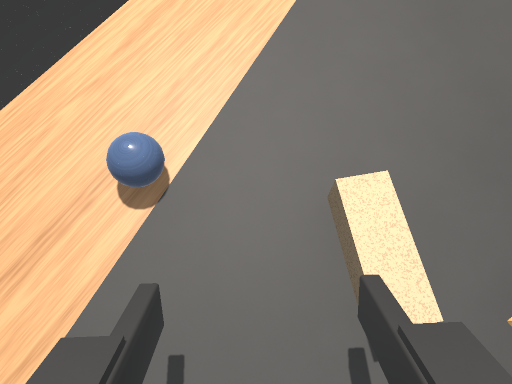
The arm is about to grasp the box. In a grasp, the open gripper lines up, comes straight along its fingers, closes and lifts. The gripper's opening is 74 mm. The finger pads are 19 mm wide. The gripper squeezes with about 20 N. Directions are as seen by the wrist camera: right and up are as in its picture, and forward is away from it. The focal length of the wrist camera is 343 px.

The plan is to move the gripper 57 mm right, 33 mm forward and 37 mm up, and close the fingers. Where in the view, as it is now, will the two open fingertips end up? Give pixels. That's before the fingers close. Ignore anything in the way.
(301, 202) and (458, 196)

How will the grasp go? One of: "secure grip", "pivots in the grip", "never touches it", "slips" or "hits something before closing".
secure grip

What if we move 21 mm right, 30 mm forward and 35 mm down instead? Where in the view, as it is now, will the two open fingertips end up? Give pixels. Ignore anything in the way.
(224, 358) and (384, 352)
